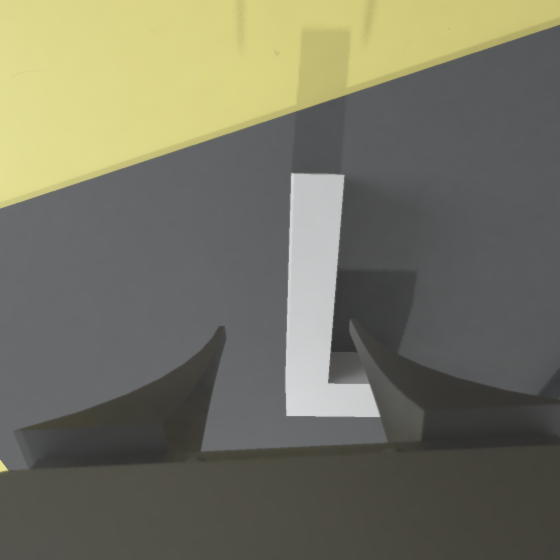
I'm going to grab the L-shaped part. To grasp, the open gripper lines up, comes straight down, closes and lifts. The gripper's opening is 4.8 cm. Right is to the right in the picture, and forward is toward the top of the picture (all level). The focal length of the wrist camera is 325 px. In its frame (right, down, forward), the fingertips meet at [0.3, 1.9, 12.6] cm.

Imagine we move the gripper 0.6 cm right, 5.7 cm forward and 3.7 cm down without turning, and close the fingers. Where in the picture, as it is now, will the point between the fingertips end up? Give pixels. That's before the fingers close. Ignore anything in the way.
[299, 173]

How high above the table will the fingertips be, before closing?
2.2 cm

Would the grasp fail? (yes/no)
no
